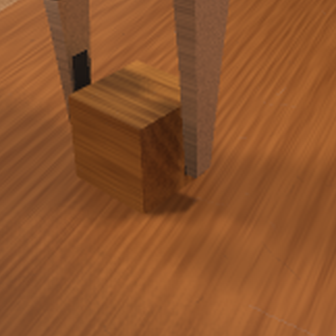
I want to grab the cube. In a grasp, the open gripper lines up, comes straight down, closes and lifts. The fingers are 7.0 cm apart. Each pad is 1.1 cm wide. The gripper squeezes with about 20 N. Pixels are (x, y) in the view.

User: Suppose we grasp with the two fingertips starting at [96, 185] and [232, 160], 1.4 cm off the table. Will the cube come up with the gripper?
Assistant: No.
